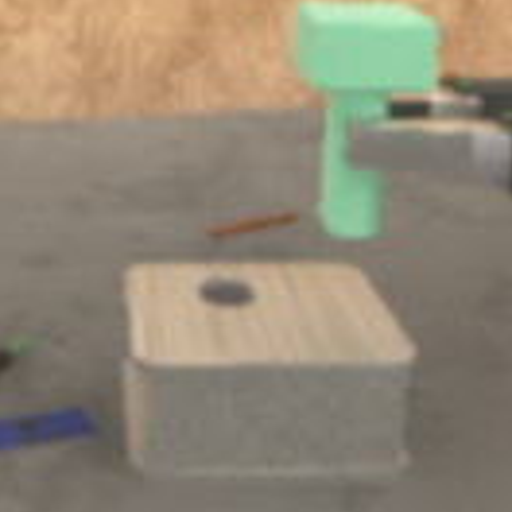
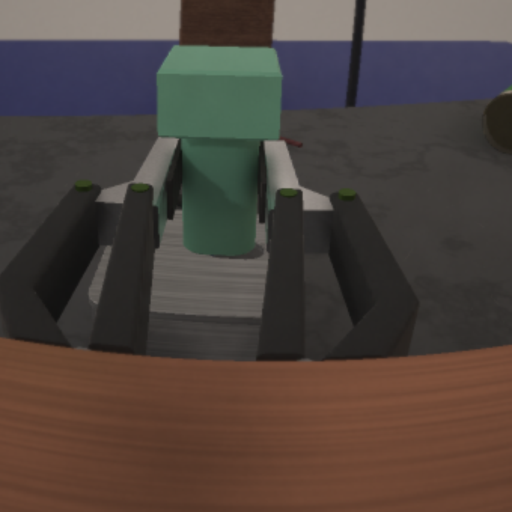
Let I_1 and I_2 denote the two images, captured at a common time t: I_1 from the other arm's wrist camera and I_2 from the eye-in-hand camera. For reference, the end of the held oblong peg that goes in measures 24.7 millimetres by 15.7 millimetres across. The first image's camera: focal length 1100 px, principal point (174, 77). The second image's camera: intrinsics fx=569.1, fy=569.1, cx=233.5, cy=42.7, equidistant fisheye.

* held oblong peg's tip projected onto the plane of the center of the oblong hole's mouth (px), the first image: (344, 296)
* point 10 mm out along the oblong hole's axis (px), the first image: (227, 259)
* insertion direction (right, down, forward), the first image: [-0.02, 0.98, 0.17]
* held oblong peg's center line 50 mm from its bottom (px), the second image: (221, 106)

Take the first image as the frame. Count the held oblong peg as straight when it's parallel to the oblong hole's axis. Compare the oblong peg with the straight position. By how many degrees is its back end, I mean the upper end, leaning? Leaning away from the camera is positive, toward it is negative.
-2°
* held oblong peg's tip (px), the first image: (348, 224)

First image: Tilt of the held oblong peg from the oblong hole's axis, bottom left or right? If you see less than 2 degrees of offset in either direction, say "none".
none
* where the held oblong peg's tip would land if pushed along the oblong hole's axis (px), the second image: (216, 297)
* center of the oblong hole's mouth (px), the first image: (225, 290)
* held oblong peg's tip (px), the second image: (219, 244)
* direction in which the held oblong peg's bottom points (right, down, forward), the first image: [-0.03, 0.98, 0.21]
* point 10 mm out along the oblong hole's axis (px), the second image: (235, 226)

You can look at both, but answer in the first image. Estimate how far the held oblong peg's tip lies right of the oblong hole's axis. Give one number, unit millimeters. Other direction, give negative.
37

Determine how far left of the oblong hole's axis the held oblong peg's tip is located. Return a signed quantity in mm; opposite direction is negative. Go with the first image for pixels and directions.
-37
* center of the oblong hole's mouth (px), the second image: (233, 247)
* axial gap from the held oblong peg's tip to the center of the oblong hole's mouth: 23 mm
